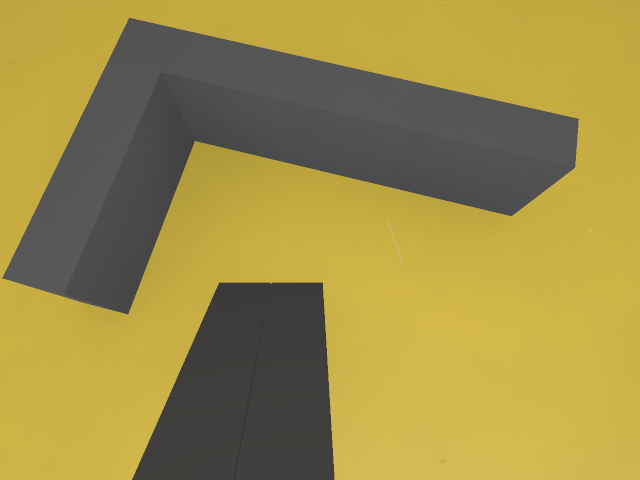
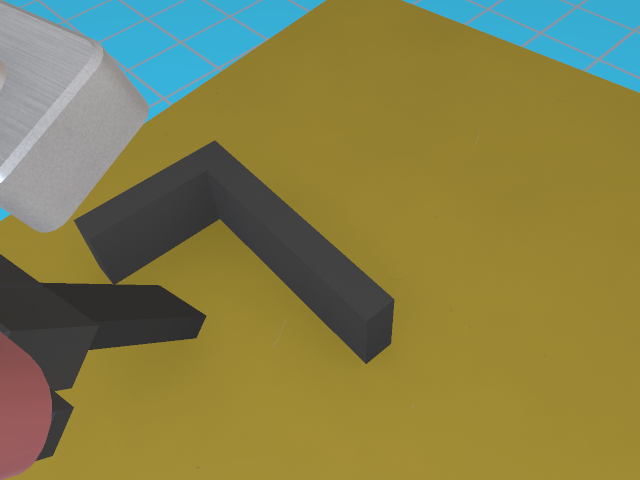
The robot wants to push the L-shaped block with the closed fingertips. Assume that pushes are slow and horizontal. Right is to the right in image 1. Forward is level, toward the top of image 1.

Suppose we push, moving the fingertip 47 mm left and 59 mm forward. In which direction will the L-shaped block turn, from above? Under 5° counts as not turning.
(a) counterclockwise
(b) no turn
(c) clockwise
c
